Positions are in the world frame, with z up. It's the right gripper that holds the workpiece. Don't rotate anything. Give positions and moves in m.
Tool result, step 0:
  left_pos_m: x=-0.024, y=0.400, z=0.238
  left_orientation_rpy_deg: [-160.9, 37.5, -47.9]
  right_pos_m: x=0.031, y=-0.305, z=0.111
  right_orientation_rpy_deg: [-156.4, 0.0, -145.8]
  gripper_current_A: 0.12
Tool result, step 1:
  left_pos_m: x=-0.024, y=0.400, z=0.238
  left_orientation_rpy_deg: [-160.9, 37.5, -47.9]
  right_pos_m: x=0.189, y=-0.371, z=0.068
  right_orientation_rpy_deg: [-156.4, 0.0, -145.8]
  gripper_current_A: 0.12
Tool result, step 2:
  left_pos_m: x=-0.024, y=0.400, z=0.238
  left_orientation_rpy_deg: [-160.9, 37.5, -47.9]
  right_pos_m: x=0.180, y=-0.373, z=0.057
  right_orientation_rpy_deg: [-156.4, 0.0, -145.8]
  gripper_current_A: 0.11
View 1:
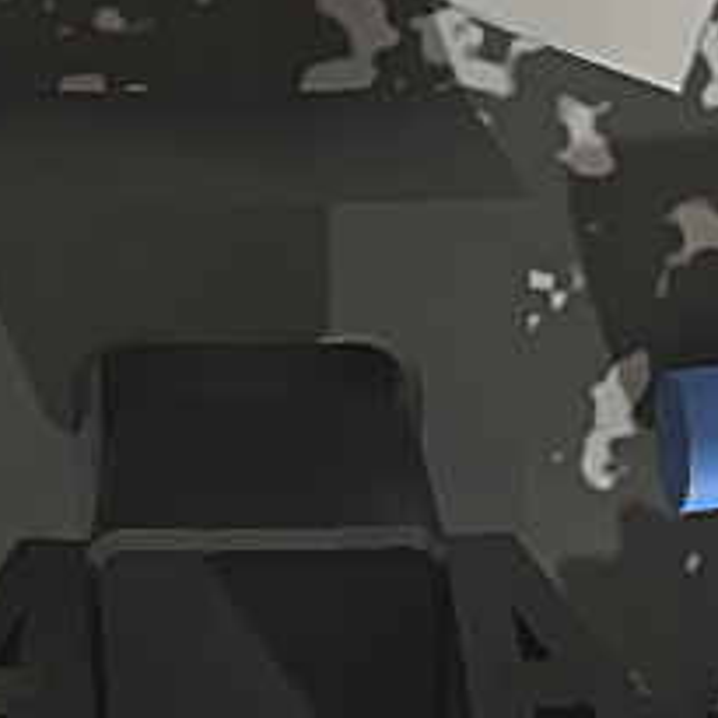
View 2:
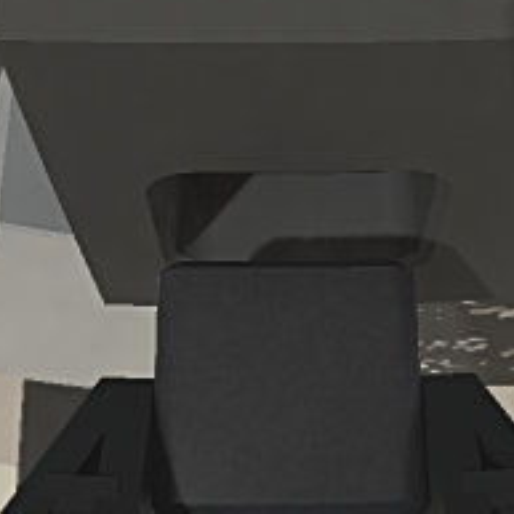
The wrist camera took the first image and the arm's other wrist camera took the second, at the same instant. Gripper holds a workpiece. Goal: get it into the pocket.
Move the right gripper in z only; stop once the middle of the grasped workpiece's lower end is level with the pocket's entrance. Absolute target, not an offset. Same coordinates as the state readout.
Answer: x=0.180, y=-0.373, z=0.051
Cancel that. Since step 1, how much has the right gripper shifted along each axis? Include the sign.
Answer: x=-0.009, y=-0.002, z=-0.011
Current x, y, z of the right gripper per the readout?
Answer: x=0.180, y=-0.373, z=0.057
